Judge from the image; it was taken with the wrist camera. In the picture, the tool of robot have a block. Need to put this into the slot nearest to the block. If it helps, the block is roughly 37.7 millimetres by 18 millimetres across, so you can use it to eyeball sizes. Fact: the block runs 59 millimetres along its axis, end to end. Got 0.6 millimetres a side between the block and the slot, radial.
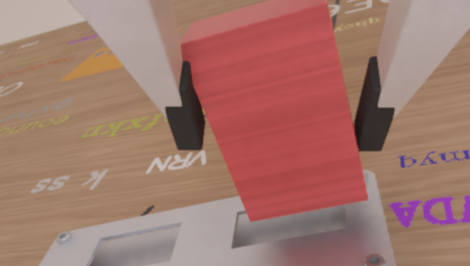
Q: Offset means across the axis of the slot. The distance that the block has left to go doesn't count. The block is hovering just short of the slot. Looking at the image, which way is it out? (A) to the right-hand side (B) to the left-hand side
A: A
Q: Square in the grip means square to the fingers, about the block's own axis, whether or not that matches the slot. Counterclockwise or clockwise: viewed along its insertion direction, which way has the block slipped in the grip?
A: It has slipped clockwise in the grip.
